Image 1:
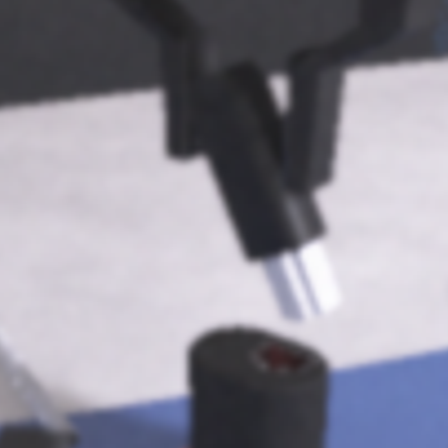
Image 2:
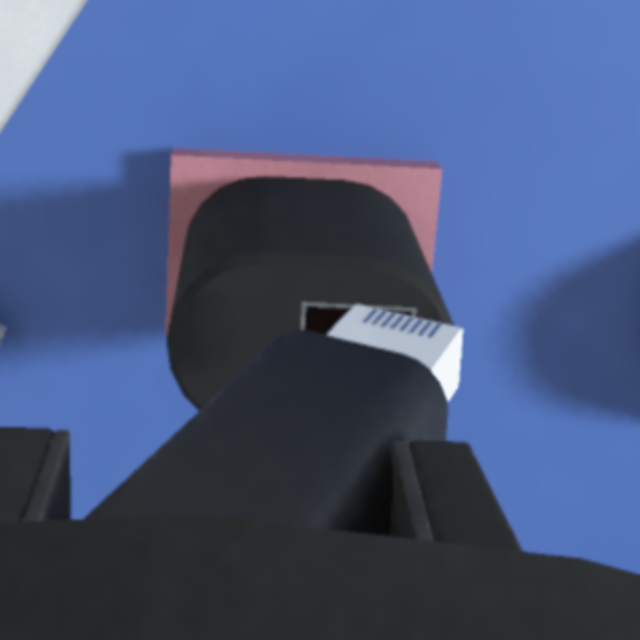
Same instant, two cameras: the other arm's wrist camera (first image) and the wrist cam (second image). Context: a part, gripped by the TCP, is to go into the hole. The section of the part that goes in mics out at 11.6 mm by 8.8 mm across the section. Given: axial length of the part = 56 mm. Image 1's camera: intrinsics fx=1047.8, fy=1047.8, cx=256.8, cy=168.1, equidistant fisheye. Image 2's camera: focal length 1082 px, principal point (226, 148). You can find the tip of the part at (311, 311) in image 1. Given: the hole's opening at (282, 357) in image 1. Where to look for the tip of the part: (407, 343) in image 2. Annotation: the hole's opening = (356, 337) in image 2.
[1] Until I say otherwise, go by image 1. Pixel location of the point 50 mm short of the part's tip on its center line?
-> (228, 98)
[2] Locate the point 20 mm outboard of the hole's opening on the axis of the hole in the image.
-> (286, 276)
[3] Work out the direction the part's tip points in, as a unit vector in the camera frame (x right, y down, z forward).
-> [0.36, 0.93, 0.08]
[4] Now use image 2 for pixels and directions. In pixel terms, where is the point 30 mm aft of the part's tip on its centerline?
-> (287, 490)
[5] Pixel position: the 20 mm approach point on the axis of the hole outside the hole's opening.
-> (374, 422)
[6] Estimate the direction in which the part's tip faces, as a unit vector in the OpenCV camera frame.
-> [0.47, -0.25, 0.85]
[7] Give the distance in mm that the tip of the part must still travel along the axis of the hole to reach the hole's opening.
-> 11 mm
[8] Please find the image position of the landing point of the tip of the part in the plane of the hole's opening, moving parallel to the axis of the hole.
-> (394, 302)
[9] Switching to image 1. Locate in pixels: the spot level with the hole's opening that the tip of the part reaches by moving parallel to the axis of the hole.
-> (309, 355)
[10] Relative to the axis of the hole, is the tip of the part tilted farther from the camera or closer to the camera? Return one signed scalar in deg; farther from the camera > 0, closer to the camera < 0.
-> -13
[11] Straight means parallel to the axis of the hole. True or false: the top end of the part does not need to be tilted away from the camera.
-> True
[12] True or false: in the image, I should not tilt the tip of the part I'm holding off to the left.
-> False
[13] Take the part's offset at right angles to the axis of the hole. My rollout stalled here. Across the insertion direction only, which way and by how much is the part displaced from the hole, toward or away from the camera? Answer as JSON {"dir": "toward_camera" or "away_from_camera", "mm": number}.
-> {"dir": "away_from_camera", "mm": 2}
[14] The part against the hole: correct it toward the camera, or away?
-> toward the camera
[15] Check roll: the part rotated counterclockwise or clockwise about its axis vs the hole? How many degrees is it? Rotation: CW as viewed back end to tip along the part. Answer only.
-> Counterclockwise, 1°
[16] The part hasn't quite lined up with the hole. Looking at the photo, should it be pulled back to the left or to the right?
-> It should be pulled back to the left.
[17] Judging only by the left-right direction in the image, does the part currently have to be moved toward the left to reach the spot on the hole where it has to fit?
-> Yes
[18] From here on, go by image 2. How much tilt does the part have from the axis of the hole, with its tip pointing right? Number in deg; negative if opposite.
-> +26
